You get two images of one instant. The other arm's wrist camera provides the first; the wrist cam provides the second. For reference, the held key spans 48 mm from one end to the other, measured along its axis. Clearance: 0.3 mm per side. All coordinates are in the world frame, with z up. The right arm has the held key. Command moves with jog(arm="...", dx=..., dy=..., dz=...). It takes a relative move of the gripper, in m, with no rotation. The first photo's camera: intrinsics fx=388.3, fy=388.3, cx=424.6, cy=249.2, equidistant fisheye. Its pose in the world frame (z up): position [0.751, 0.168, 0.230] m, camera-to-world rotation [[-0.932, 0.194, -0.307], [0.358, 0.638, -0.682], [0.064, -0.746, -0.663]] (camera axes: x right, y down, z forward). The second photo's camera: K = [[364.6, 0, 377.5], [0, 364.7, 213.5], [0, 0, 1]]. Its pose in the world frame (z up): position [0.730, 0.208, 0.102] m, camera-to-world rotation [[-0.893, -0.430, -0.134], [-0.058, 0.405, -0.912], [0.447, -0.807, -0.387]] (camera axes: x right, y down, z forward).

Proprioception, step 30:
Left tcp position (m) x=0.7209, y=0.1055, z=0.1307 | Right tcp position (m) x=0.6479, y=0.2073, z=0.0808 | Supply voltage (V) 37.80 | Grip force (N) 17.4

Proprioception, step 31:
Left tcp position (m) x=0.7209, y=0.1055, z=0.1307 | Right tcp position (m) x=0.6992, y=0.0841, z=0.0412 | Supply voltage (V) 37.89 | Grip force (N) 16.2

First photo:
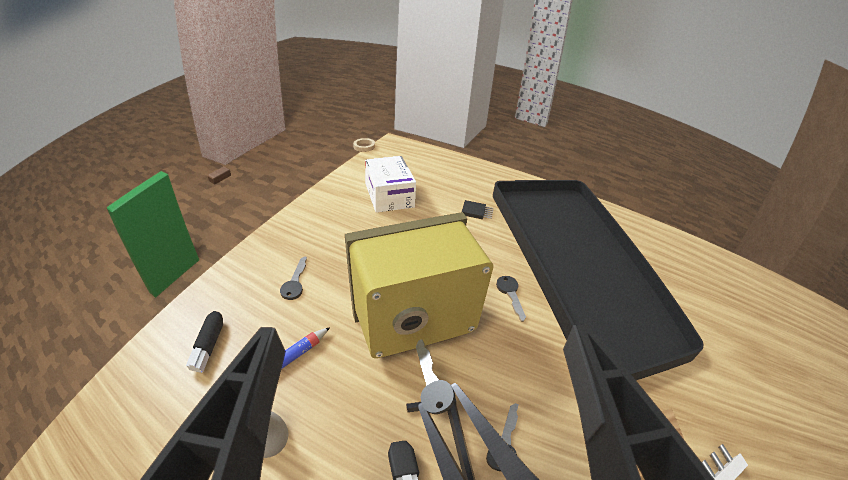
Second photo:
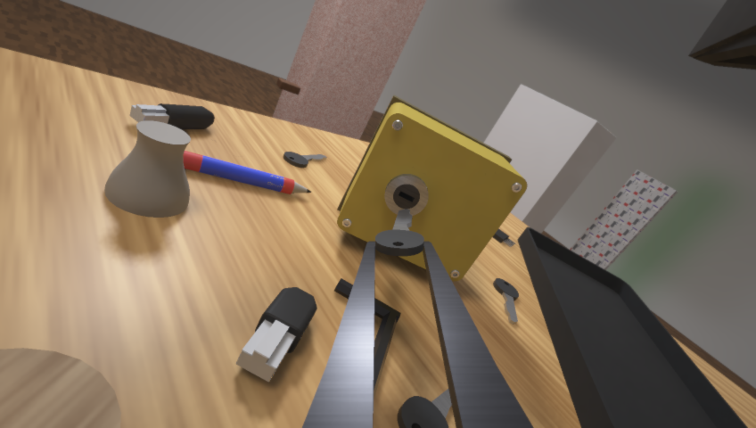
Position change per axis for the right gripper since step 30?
x=0.0513, y=-0.1232, z=-0.0396
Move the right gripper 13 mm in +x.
jog(arm="right", dx=0.0130, dy=0.0000, dz=0.0000)
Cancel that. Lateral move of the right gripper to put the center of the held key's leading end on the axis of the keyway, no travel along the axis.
jog(arm="right", dx=0.0014, dy=0.0000, dz=0.0022)
